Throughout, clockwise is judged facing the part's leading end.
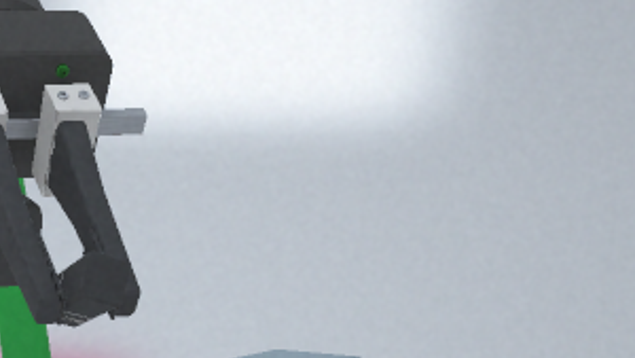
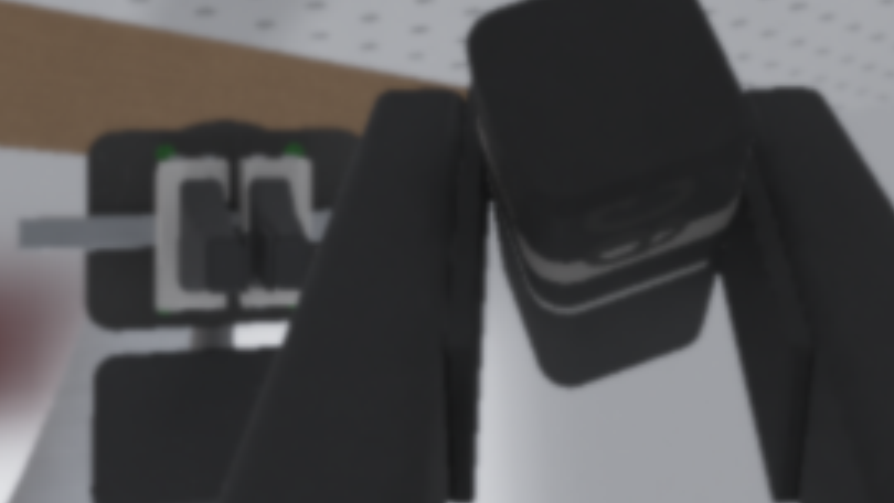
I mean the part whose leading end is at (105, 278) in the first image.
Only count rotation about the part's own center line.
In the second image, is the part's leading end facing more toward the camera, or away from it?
Away
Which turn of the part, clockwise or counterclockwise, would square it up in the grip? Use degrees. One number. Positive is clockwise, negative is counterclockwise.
-19
